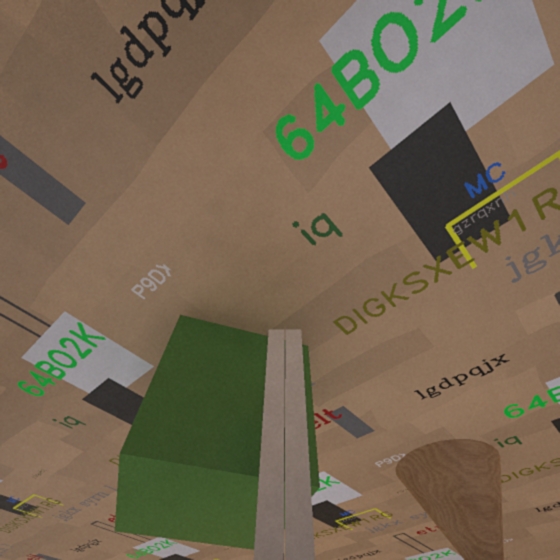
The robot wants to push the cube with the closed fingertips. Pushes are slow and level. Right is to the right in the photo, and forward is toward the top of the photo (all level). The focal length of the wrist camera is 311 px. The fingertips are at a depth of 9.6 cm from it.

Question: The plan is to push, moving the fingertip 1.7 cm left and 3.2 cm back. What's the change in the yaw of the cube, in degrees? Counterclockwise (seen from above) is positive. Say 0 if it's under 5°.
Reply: 0
